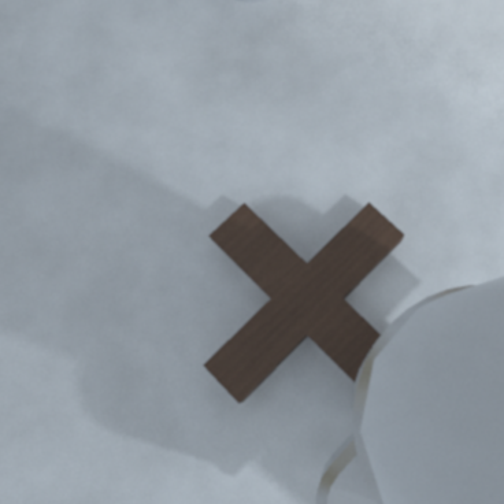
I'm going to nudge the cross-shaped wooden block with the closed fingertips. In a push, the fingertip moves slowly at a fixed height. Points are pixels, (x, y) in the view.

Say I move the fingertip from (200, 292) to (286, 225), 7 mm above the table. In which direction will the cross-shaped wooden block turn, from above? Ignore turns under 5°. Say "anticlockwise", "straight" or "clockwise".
clockwise
